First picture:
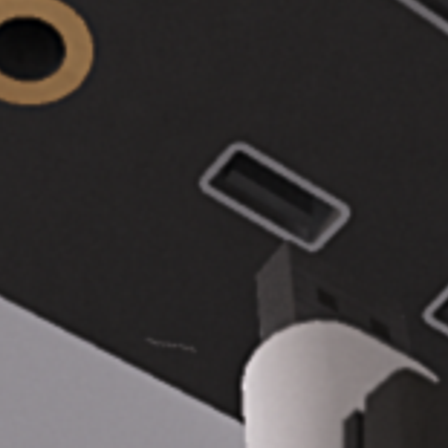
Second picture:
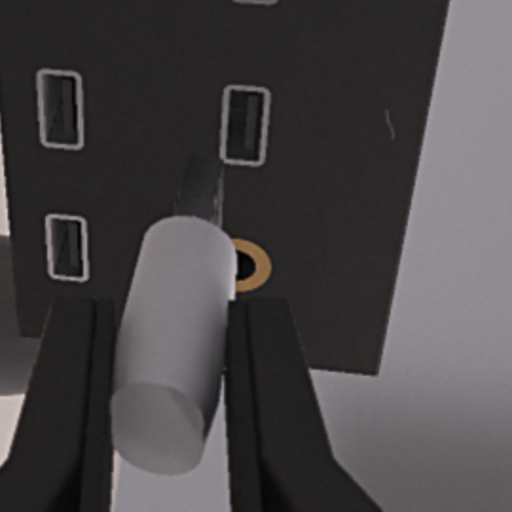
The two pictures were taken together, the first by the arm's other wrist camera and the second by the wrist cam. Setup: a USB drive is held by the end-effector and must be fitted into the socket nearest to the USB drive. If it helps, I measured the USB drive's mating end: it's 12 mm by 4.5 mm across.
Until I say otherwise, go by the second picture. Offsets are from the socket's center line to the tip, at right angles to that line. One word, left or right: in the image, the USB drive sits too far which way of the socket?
left
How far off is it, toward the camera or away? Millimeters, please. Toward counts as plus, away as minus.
+1.6 mm
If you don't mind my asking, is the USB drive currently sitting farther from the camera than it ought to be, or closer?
closer
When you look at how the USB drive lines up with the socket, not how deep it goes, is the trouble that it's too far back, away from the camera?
No
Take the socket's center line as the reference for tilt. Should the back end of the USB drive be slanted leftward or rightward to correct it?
It should be slanted rightward.
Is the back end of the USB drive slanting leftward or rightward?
It slants leftward.
